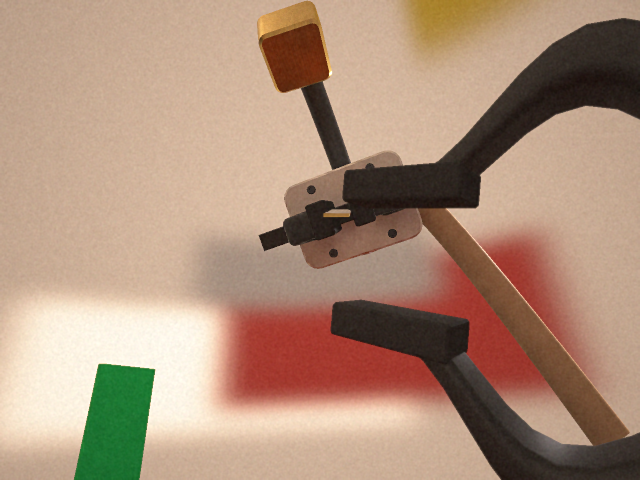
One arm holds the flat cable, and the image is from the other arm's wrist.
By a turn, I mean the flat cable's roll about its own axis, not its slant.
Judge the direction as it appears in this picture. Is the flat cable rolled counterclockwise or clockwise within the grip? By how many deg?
19.9° clockwise
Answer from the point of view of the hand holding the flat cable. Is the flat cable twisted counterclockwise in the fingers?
yes
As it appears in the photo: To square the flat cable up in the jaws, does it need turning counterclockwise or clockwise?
counterclockwise
